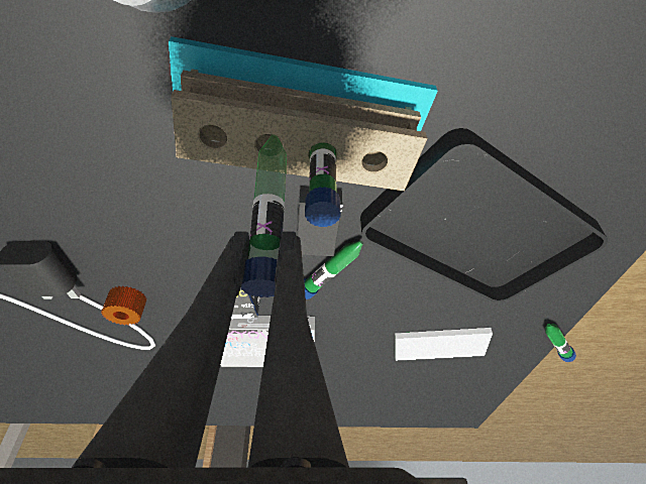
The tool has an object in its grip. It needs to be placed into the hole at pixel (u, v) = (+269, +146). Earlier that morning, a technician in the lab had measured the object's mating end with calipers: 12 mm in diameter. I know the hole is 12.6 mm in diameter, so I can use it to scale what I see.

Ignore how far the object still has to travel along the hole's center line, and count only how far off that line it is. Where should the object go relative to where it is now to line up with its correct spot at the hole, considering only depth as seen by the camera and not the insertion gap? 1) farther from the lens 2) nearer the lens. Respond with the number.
1
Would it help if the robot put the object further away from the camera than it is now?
Yes
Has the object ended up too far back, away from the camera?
No
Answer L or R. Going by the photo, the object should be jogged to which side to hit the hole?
L
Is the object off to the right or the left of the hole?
It's off to the right.
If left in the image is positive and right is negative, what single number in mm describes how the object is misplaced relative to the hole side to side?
-1.8 mm
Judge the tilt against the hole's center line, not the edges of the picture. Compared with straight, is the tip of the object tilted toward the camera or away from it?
The tip is tilted 10° toward the camera.
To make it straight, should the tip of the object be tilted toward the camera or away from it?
The tip should be tilted 10° away from the camera.
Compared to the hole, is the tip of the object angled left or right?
Left.
